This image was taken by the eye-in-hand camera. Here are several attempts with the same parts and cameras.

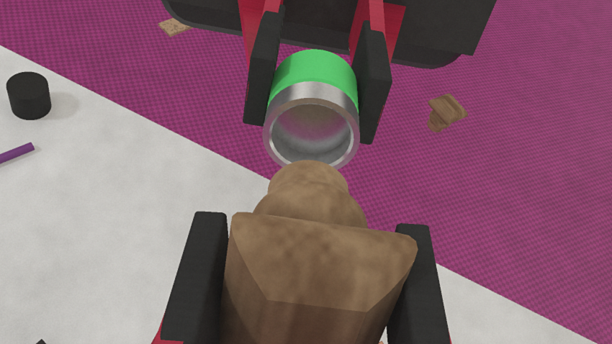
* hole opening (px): (310, 138)
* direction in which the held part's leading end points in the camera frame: [0.02, -0.56, 0.83]

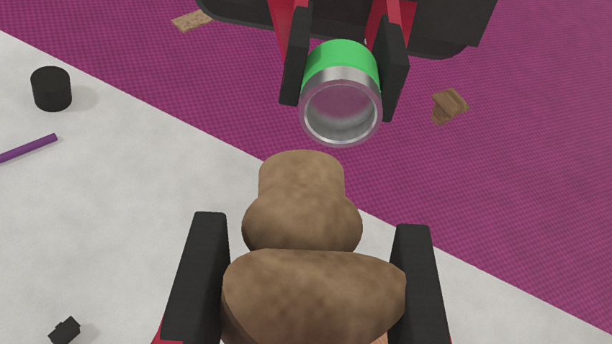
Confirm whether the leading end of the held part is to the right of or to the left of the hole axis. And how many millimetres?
left, 8.8 mm
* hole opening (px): (340, 115)
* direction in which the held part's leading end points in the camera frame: [-0.01, -0.85, 0.53]

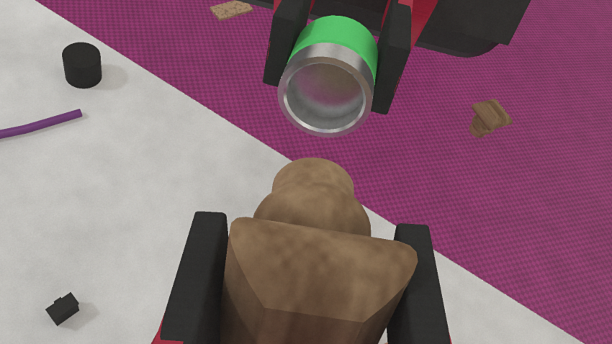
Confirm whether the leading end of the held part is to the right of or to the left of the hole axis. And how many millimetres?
right, 2.5 mm
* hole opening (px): (324, 99)
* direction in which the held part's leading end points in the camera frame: [0.06, -0.61, 0.79]

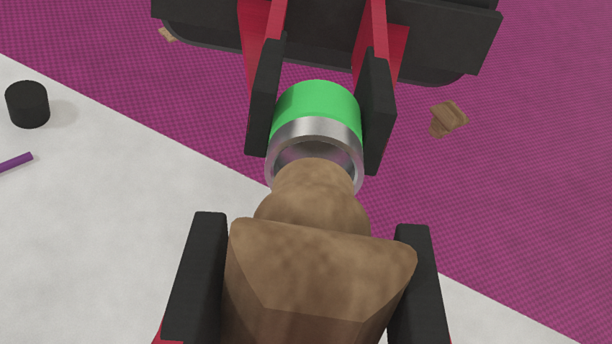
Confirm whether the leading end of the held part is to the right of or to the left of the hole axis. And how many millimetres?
0.0 mm
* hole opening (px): (313, 174)
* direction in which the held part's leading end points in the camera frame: [0.06, -0.61, 0.79]

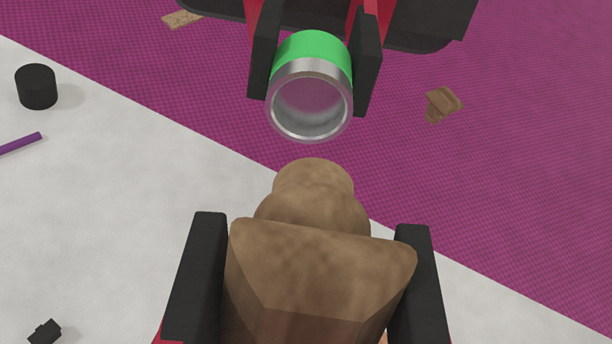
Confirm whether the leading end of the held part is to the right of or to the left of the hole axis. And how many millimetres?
right, 2.2 mm
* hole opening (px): (308, 109)
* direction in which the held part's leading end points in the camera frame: [0.06, -0.61, 0.79]

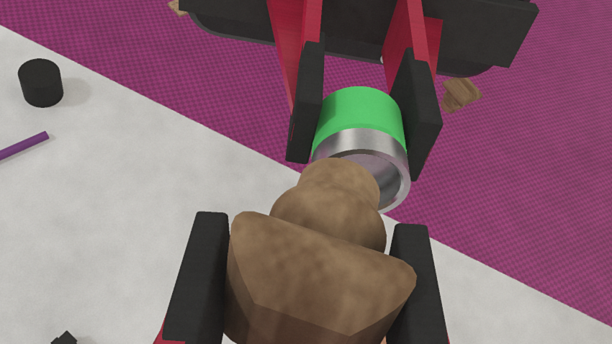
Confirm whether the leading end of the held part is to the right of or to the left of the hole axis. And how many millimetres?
left, 4.4 mm
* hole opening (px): (359, 185)
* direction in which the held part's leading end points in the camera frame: [0.27, -0.63, 0.73]

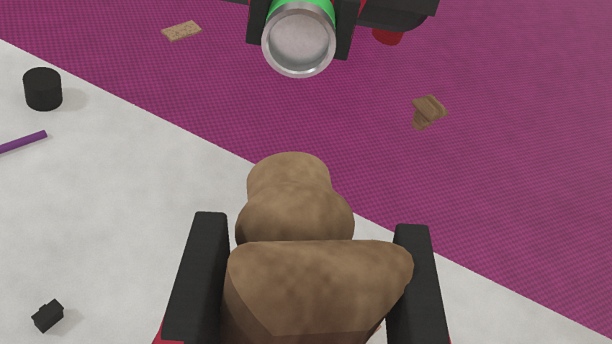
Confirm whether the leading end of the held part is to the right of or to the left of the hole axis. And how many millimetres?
right, 0.9 mm
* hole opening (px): (298, 44)
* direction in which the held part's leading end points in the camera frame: [-0.12, -0.75, 0.65]
